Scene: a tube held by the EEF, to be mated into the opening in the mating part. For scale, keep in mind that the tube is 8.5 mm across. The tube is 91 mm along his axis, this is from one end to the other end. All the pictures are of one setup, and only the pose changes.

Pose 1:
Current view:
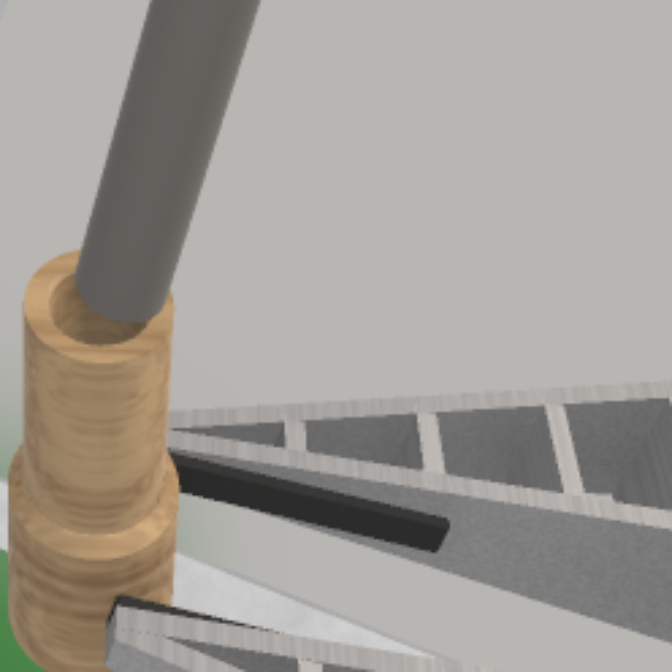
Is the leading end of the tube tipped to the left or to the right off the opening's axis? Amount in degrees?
10 deg left
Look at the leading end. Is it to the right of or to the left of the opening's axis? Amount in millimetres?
1.9 mm right
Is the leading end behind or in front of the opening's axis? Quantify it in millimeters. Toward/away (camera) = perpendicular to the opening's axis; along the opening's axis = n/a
0.2 mm in front
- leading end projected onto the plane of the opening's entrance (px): (119, 306)

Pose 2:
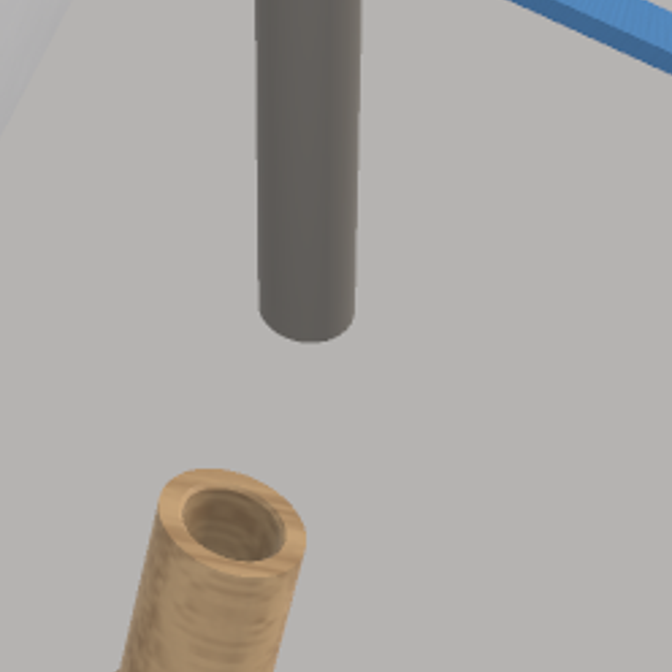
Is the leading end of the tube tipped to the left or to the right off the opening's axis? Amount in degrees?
10 deg right
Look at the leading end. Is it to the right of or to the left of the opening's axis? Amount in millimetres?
1.8 mm right
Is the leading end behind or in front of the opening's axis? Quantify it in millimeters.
3.2 mm behind
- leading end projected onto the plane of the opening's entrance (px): (256, 505)

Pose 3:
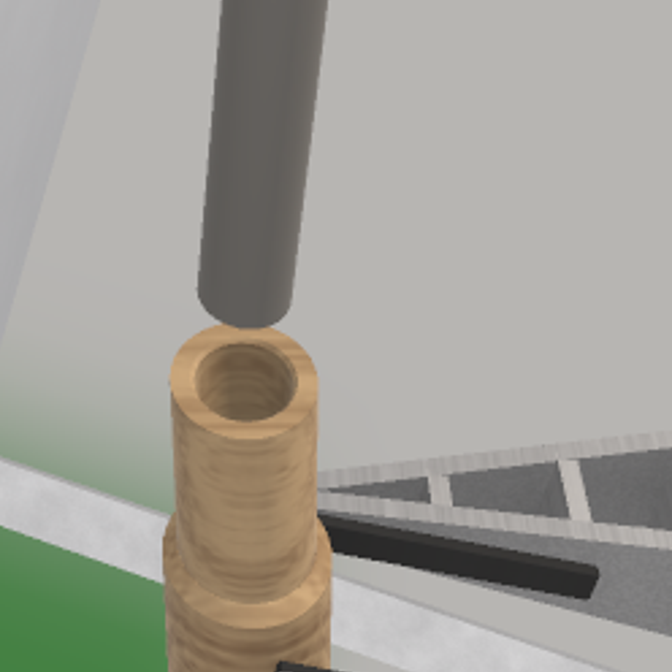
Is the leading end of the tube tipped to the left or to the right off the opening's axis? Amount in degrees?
5 deg left
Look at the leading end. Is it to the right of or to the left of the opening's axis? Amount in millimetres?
0.2 mm right
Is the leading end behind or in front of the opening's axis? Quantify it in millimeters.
0.1 mm behind
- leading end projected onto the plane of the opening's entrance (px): (245, 377)

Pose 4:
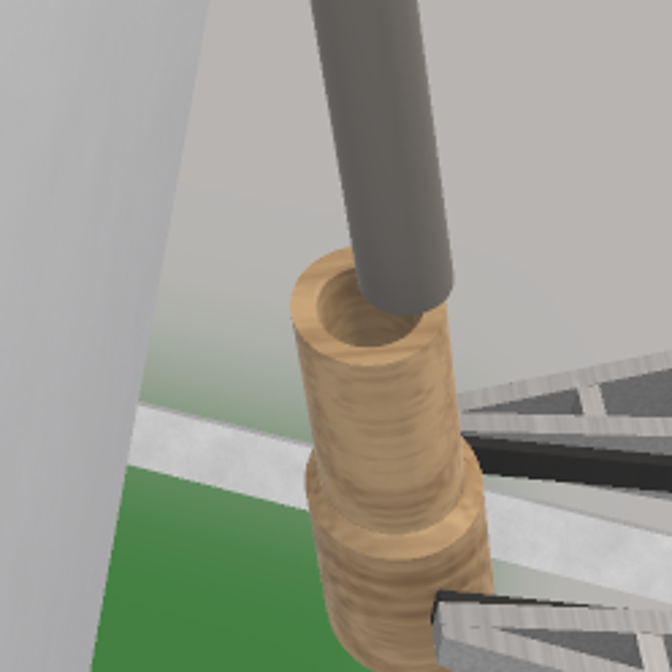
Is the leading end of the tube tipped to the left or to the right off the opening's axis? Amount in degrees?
1 deg right
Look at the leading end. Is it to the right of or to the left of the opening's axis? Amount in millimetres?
3.6 mm right
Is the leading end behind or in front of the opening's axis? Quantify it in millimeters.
2.3 mm behind
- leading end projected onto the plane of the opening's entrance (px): (405, 279)

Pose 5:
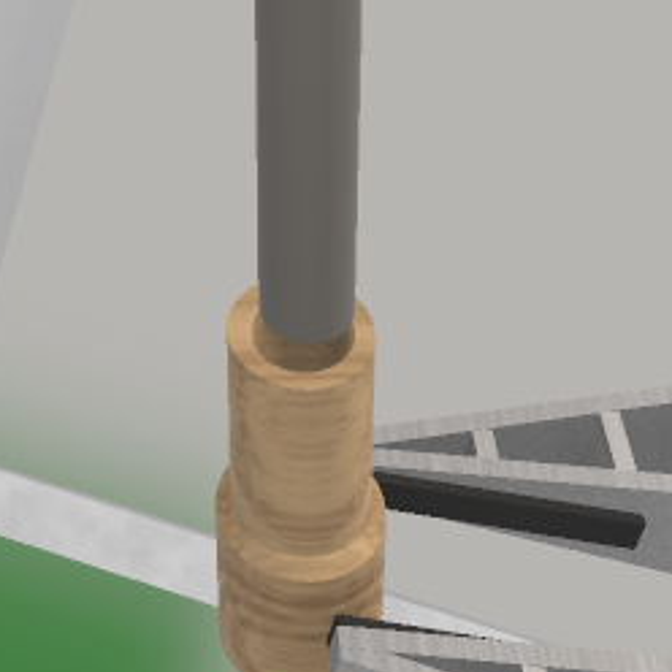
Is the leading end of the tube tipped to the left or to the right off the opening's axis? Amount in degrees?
0 deg
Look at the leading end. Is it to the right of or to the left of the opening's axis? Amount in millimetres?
0.5 mm right
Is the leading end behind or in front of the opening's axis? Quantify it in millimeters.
3.6 mm in front
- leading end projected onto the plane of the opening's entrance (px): (306, 361)

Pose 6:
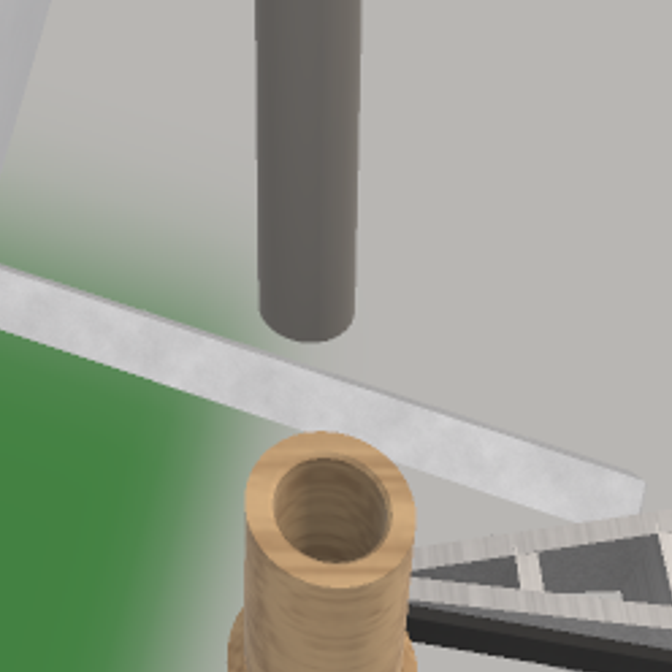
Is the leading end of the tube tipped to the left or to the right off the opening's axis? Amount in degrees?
1 deg right
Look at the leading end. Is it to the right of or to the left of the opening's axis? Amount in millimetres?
2.6 mm left
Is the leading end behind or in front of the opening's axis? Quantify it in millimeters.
17.9 mm behind
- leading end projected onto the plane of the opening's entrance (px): (306, 318)

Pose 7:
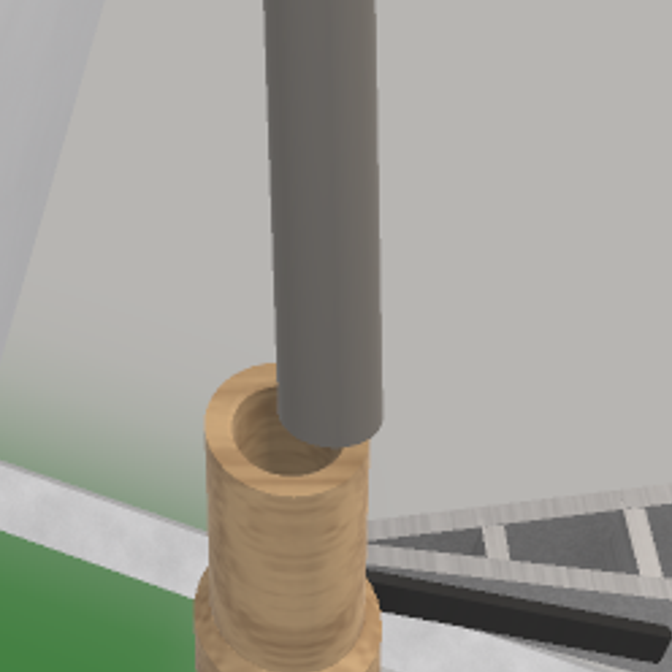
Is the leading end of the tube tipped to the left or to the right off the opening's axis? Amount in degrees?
2 deg right
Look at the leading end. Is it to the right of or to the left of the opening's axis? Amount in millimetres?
3.5 mm right
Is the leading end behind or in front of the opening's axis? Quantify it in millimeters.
0.7 mm in front
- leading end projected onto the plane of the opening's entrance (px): (330, 437)

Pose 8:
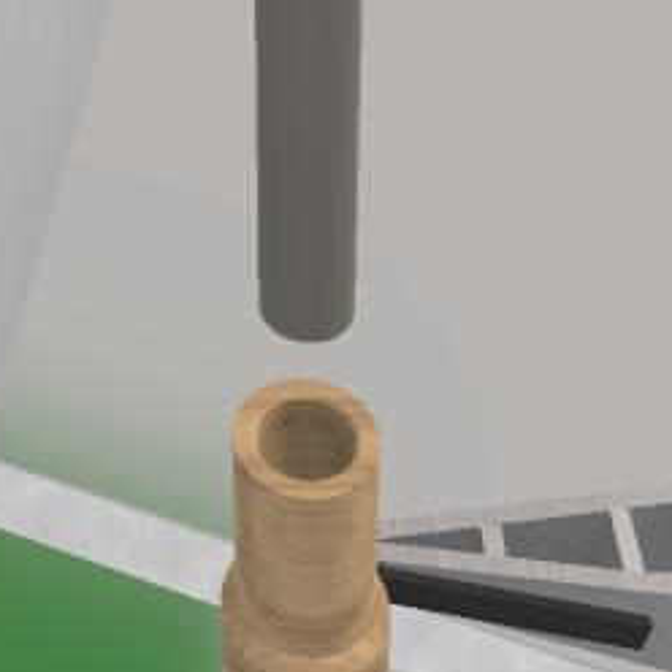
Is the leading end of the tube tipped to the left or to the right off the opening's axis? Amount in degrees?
0 deg
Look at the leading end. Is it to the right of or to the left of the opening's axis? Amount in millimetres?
0.0 mm
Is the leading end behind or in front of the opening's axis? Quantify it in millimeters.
0.0 mm
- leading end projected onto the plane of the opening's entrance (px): (305, 436)
